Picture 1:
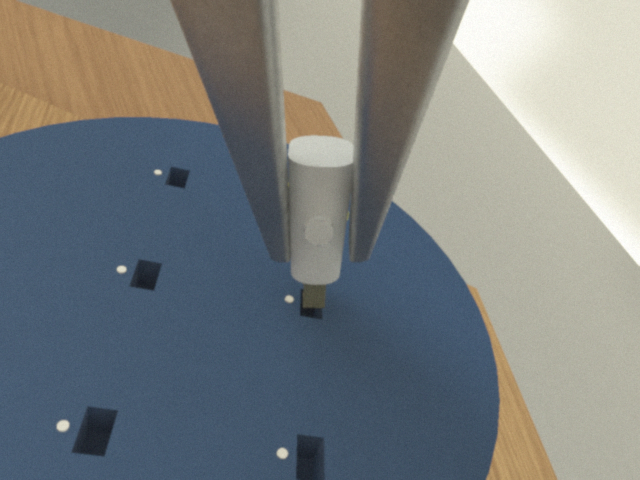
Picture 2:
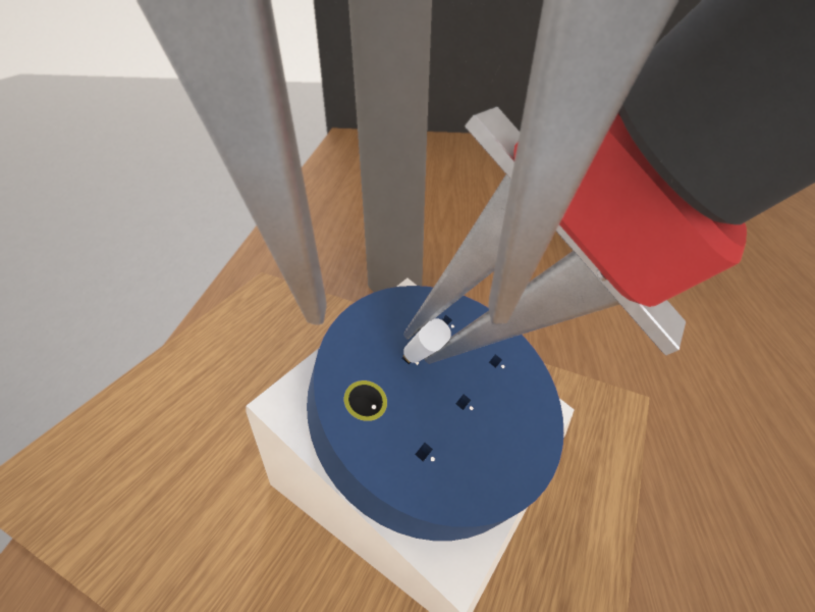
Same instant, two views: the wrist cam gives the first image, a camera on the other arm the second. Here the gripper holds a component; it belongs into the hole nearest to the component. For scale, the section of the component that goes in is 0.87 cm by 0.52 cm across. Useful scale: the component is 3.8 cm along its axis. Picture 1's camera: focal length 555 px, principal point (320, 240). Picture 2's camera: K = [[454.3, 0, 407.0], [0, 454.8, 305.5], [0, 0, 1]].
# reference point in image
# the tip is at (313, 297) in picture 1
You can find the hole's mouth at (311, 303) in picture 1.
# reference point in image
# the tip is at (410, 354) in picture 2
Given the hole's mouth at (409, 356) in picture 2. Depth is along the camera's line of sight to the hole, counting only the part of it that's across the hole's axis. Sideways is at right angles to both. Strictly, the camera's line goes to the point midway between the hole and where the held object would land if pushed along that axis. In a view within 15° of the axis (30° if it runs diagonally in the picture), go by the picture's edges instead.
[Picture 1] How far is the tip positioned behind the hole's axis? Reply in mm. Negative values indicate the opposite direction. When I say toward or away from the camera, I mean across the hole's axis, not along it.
0.1

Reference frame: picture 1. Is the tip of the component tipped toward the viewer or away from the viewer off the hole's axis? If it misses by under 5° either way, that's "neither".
Toward

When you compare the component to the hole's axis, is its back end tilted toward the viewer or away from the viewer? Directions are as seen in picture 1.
Away

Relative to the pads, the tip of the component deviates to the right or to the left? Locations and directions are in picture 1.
Left

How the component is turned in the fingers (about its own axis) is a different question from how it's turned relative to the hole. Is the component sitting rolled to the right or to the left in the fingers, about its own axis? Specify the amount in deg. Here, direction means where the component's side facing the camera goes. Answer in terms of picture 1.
0°

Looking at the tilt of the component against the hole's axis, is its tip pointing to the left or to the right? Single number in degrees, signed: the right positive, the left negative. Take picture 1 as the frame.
14

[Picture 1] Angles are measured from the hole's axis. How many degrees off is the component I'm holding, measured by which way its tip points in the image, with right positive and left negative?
14°

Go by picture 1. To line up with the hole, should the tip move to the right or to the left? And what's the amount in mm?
0.0 mm
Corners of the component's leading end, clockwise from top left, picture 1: (303, 287), (323, 288), (324, 308), (303, 307)
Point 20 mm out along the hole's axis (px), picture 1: (333, 244)
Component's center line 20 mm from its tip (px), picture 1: (317, 225)
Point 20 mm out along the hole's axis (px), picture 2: (420, 337)
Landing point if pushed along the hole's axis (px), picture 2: (409, 356)
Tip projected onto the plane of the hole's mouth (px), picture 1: (311, 303)

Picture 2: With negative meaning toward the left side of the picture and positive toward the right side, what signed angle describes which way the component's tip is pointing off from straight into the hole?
-9°

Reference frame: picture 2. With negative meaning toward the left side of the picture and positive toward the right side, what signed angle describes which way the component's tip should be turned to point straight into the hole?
+9°
